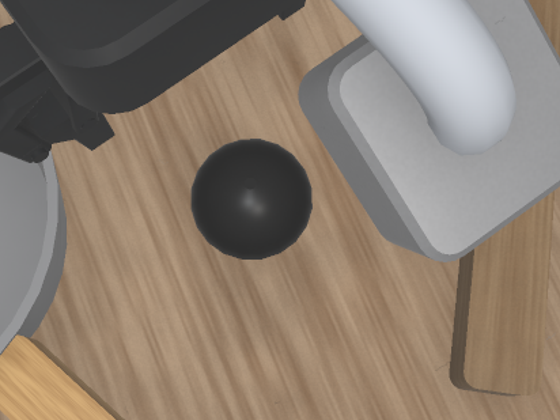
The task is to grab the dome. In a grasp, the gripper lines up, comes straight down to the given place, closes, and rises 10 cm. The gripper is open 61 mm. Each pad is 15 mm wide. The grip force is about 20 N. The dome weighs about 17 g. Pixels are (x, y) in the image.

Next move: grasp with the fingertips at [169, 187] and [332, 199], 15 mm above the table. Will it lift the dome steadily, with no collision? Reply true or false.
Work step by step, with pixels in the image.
Way in: clear.
The fingers overlap it by 9 mm from their tips.
They meet a corner or a slope.
That's too steep for friction to hold.
Answer: false
